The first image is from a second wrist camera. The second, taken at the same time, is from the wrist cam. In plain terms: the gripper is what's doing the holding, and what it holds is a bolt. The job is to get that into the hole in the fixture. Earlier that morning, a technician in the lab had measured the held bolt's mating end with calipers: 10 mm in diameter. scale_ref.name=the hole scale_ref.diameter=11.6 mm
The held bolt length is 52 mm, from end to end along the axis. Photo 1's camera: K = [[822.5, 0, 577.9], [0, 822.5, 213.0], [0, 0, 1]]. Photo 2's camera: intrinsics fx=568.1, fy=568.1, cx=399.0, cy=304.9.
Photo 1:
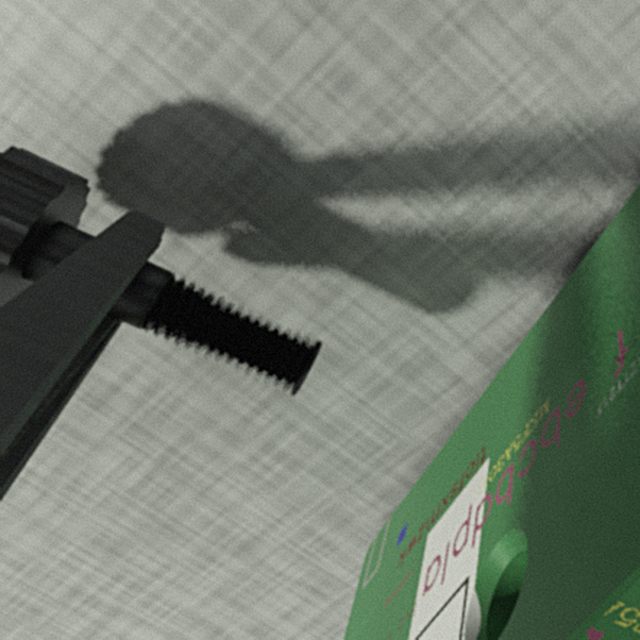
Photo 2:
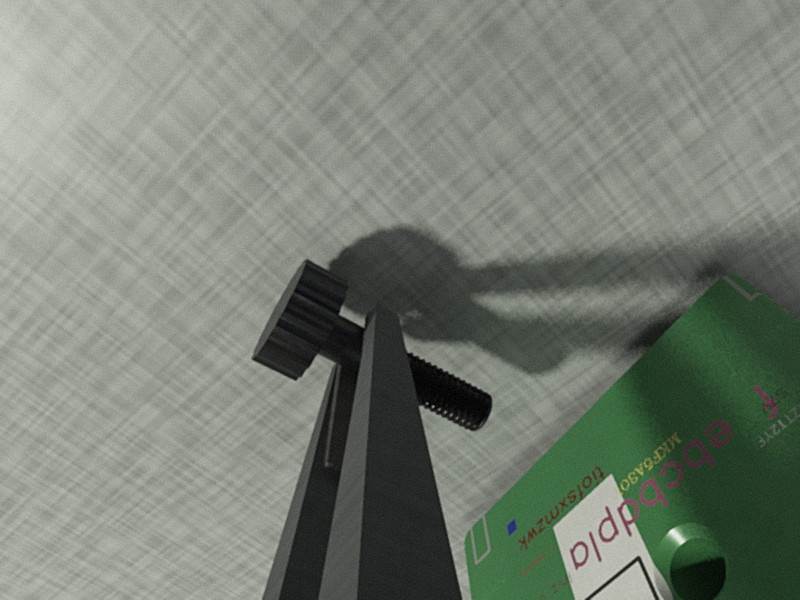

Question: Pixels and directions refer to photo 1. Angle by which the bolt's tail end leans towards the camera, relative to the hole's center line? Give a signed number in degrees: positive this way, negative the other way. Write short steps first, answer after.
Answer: If it were straight, the bolt would be seen about 86° from end-on
It's seen about 86° from end-on
Its tail end leans 86 - 86 = 0°
So: 0
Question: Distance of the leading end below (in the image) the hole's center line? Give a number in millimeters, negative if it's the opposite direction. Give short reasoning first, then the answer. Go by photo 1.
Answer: Leading end at (308, 369), hole at (495, 591)
Gap along the axis ≈ 30.3 mm
Pushed straight in, it lands at (473, 444)
Its miss has a component of 122.9 px up in the image
Scale that way ≈ 7.23 px/mm
Offset = 122.9 / 7.23 = 17.0 mm
So: -17.0
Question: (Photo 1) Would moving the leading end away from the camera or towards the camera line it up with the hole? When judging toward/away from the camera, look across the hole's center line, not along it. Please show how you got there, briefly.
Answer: Photo 1: leading end at (308, 369), hole at (495, 591)
Photo 2: leading end at (480, 412), hole at (688, 566)
Let g be the gap along the axis, d the offset away from photo 1's camera, and s the offset downward in photo 1
s ≈ -17.0 mm
In photo 1 it looks 40.6 mm out along the axis: 0.93 g + 0.35 d + 0.03 s = 40.6
In photo 2 it looks 48.9 mm out along the axis: 0.66 g + 0.74 d - 0.14 s = 48.9
Solving: g = 30.9 mm, d = 35.3 mm
So: Towards
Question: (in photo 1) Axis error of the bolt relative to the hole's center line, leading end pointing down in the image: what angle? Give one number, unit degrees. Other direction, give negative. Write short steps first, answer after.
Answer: Leading end at (308, 369)
30 mm back along its center line: (125, 286)
If it were straight, that would be at (125, 285)
The difference has a component of 1.2 px down in the image
At about 6.95 px/mm, that's 1.2 / 6.95 = 0.2 mm
Its tail end leans asin(0.2 / 30) = 0° that way
So: 0
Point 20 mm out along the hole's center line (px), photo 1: (348, 531)
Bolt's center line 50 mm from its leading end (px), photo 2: (288, 313)
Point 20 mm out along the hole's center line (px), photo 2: (606, 525)
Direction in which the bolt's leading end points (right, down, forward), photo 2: [0.85, 0.47, 0.26]
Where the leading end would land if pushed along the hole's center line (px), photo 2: (579, 464)
